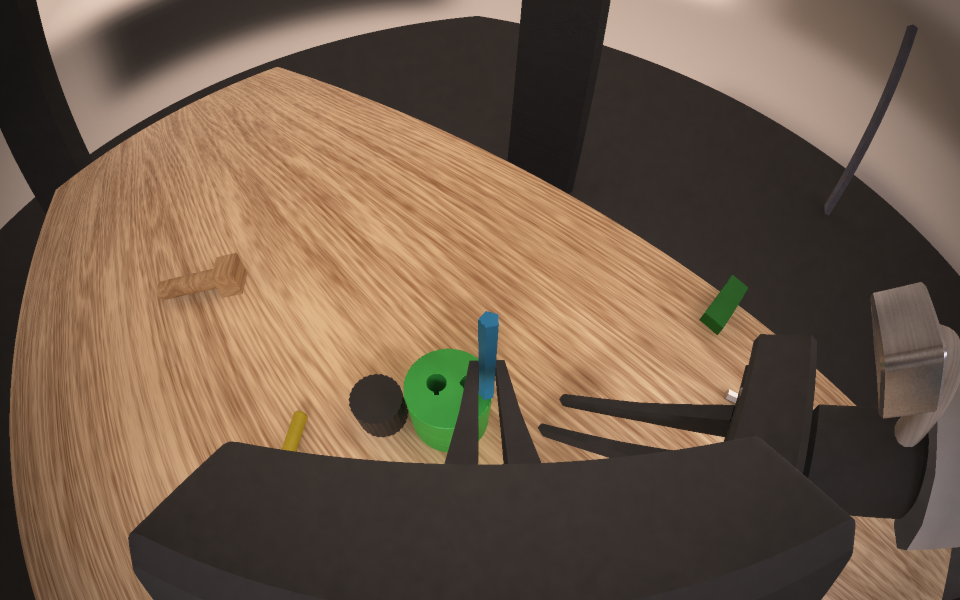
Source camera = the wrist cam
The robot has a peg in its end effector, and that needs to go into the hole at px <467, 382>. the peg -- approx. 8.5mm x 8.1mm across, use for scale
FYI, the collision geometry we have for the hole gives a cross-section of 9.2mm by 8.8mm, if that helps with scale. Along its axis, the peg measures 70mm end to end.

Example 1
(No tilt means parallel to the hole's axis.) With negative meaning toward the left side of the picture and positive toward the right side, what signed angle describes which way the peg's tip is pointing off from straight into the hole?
+2°
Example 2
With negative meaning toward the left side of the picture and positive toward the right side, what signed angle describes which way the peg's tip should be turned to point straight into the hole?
-2°
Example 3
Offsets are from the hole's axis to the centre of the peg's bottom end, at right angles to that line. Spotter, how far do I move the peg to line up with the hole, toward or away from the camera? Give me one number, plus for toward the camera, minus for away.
-6.6 mm
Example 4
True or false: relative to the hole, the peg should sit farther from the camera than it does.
True
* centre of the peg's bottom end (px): [486, 393]
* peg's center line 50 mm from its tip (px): [488, 346]
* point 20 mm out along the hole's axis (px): [468, 365]
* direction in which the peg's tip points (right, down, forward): [0.00, 0.63, 0.78]
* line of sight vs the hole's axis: 27°
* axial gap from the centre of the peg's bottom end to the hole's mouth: 1.4 mm
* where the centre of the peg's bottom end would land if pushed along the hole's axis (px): [486, 394]
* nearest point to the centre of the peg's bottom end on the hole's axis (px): [467, 381]
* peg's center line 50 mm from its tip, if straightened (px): [492, 345]
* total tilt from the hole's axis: 2°
